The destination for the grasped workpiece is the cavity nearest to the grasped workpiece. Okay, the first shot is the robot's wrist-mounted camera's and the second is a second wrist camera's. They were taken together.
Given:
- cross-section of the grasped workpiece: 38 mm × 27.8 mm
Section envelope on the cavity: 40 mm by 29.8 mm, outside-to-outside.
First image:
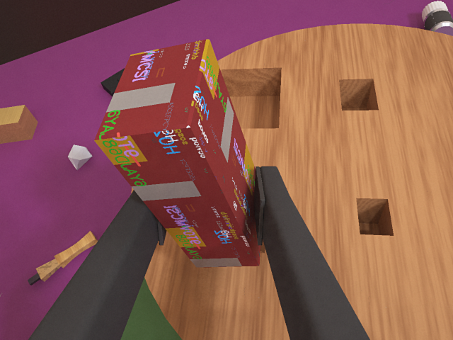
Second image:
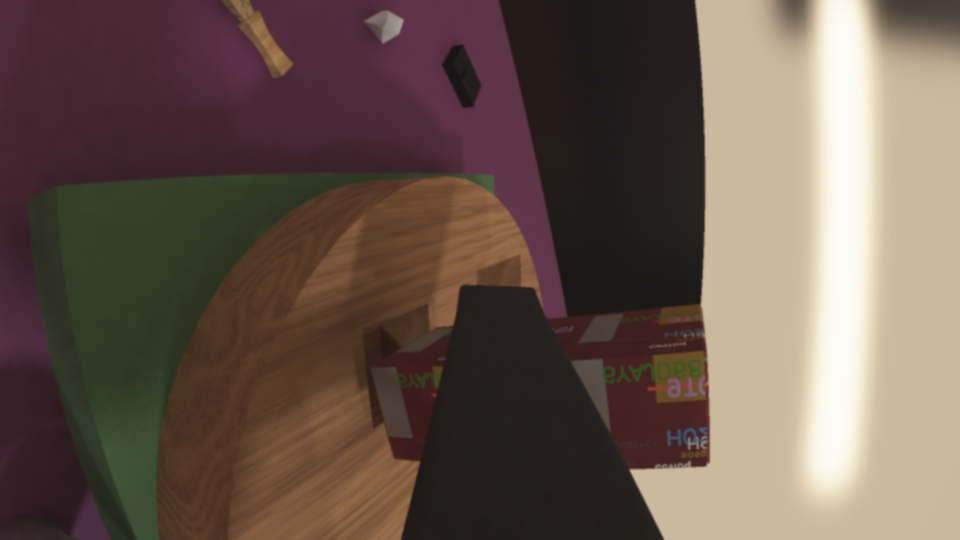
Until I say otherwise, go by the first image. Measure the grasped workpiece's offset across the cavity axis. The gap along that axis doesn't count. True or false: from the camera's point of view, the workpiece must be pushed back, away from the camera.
True

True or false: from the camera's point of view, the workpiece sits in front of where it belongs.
True

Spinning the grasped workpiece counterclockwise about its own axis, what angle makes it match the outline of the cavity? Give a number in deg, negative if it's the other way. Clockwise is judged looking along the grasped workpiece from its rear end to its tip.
-1

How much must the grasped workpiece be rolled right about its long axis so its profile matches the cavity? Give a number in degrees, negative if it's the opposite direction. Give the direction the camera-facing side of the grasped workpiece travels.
-1

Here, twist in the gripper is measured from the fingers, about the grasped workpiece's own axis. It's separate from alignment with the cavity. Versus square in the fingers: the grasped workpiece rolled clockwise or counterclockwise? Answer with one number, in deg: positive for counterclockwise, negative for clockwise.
-6

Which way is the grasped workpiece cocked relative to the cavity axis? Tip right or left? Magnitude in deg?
Right, 8 degrees

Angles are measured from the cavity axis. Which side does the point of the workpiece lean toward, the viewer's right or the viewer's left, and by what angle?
The viewer's right, 8°

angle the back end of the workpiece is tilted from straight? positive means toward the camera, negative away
-4°

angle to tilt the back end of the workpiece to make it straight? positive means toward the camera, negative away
+4°
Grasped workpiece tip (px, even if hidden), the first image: (231, 228)
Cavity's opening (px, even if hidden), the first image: (234, 211)
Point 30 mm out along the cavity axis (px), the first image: (226, 177)
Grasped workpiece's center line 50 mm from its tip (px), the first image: (194, 158)
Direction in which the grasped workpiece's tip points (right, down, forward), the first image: [0.27, 0.61, 0.74]
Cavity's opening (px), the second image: (406, 358)
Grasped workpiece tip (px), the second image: (414, 388)
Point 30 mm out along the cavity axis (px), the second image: (486, 370)
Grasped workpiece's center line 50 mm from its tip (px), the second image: (577, 385)
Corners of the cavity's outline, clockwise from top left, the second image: (366, 332), (432, 303), (437, 379), (376, 421)
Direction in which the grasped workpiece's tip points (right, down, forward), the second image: [-0.90, 0.11, 0.42]
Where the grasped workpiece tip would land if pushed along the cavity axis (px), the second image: (378, 381)
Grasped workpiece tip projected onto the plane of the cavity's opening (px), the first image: (235, 241)
